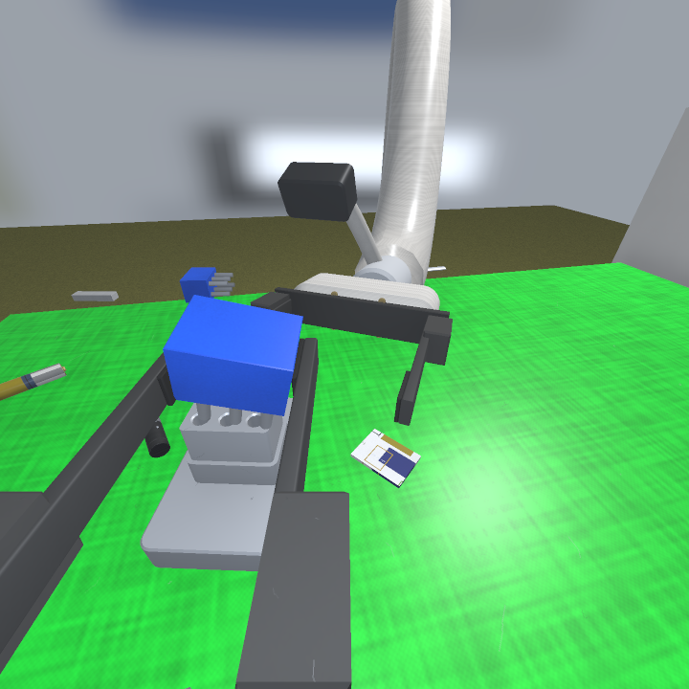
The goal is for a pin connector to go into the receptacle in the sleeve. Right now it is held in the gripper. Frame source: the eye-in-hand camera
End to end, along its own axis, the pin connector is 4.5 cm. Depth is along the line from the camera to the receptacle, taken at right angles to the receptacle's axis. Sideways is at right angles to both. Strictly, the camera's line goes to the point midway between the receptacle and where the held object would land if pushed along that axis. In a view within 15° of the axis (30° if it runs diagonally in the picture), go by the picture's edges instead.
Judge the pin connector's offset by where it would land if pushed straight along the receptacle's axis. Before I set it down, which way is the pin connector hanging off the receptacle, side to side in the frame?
Right
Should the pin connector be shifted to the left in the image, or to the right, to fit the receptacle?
It should be shifted to the left.
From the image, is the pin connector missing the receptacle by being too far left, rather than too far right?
No
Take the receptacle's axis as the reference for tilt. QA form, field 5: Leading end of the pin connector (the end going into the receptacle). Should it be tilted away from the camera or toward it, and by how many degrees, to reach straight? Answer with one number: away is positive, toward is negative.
-17°
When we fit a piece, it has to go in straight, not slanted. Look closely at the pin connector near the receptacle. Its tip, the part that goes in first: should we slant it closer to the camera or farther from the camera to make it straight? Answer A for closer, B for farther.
A
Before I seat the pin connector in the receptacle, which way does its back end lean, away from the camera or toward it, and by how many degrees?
Toward the camera, by 17 degrees.
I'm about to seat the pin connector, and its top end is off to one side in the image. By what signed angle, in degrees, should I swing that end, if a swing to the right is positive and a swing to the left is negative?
-7°
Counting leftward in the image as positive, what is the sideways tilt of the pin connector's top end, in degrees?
-7°
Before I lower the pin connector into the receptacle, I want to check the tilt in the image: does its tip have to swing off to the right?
Yes
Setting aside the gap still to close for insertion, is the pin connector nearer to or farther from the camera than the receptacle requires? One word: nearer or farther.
nearer
